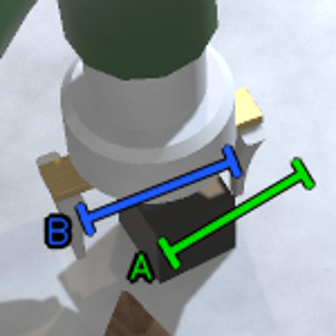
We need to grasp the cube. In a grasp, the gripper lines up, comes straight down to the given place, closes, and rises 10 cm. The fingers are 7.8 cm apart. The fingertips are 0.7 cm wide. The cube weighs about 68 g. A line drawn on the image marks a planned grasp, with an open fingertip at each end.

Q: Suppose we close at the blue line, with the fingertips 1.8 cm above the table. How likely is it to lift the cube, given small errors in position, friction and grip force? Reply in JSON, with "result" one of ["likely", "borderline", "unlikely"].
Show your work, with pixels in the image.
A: Open fingertips: (85, 219) and (232, 161)
Way in: clear.
The fingers overlap it by 2.4 cm from their tips.
Width at the pads: 4.2 cm
Once gripped, the pads press on it head-on.
Weight: about 68 g
Center of mass: (175, 209), 1.7 cm horizontally from the middle of where it's gripped
The pads can hold that.
Answer: {"result": "likely"}
